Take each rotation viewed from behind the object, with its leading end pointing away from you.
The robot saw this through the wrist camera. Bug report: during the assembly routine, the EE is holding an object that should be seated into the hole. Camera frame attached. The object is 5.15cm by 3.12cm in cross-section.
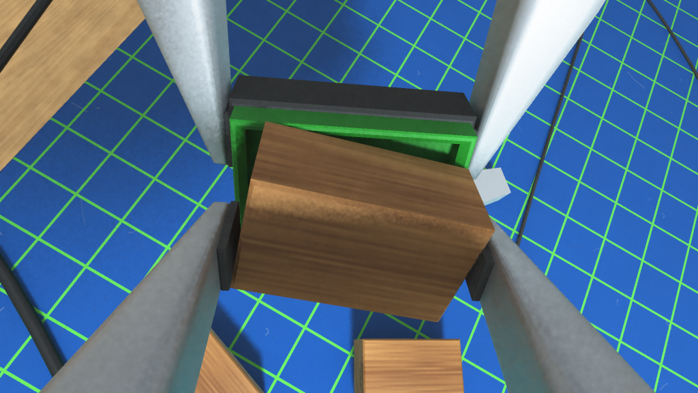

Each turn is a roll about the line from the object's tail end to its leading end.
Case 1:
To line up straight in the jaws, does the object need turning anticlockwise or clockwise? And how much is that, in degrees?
11° anticlockwise
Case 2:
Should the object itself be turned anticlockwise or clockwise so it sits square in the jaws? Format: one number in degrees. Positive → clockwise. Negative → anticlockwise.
-11
